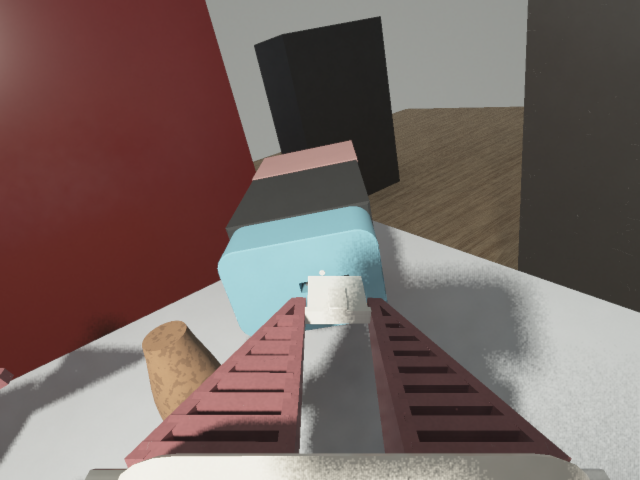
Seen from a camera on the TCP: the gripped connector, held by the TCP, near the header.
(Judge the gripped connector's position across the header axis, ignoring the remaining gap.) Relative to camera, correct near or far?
Far
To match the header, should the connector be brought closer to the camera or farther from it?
Farther
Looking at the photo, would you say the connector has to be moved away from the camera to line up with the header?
Yes
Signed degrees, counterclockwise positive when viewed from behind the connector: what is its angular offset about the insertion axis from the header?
-12
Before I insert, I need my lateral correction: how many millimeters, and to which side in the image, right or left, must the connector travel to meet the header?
3.6 mm, left
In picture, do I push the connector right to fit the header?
No
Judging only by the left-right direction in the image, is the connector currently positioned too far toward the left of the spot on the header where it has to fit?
No
